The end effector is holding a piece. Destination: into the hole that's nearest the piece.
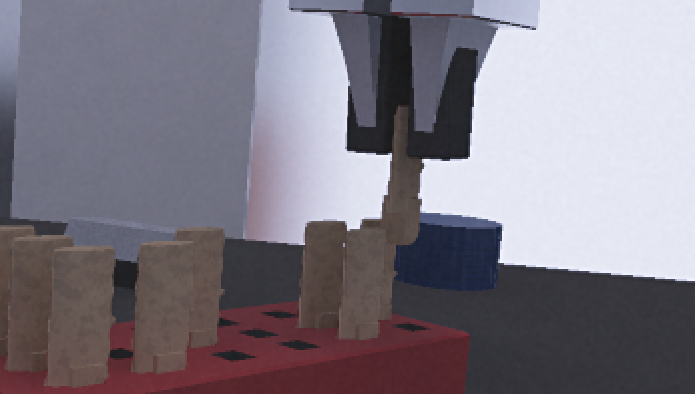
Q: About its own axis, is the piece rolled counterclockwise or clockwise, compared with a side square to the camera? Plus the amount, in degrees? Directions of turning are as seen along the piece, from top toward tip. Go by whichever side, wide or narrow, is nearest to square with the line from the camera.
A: Hard to tell from this view: somewhere between 55° clockwise and 22° clockwise. A closer look or another angle would help.
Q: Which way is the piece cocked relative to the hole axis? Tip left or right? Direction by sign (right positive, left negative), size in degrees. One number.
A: -1
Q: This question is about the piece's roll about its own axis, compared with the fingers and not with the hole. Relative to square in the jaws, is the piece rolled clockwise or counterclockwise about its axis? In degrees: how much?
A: Can't tell exactly from this view: somewhere between 28° clockwise and 4° counterclockwise. I'd look again from closer, or from another side.
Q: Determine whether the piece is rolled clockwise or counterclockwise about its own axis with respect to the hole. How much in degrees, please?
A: Unclear from this view: somewhere between 11° clockwise and 21° counterclockwise. A closer look or another angle would help.
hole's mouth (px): (410, 327)
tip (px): (397, 242)
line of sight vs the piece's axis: 82°
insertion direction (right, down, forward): [-0.08, 0.99, 0.14]
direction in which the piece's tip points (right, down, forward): [-0.11, 0.98, 0.15]
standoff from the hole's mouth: 18.2 mm
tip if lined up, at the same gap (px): (418, 244)
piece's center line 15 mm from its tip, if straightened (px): (404, 173)
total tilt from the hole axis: 1°
